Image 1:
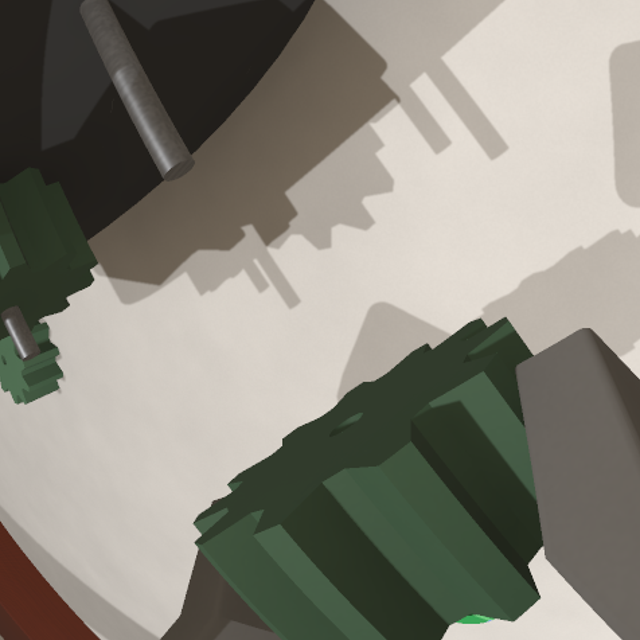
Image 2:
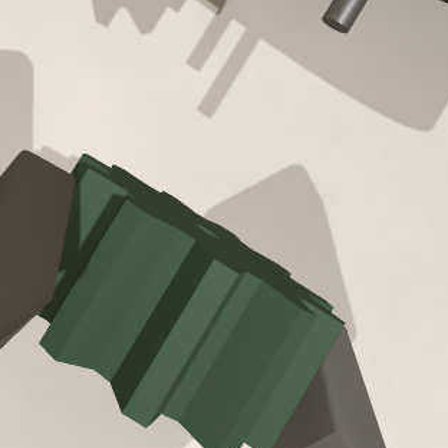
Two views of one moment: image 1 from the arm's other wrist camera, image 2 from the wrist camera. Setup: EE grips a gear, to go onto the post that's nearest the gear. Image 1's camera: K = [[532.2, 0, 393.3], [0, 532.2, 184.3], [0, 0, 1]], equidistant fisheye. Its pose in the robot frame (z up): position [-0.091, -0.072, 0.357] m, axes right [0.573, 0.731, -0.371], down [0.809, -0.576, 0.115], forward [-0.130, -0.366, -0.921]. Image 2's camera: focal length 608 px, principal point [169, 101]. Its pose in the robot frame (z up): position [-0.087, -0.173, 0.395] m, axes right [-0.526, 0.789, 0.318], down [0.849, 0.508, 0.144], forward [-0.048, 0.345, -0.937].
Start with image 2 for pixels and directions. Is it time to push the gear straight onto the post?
Yes. It's lined up and straight, so slide it straight on.
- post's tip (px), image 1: [179, 170]
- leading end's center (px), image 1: [346, 424]
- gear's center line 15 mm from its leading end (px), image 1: [409, 504]
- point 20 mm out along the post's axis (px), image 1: [251, 288]
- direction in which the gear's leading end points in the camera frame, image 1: [-0.58, -0.81, 0.13]
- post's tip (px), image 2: [334, 25]
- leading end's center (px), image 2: [209, 232]
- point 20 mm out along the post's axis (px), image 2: [276, 121]
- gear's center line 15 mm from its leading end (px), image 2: [164, 307]
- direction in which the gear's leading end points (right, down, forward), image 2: [0.52, -0.85, 0.05]
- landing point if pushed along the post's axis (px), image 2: [335, 25]
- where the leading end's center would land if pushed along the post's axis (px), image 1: [179, 170]
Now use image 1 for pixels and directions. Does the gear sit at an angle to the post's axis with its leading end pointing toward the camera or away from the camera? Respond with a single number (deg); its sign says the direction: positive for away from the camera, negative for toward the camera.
0
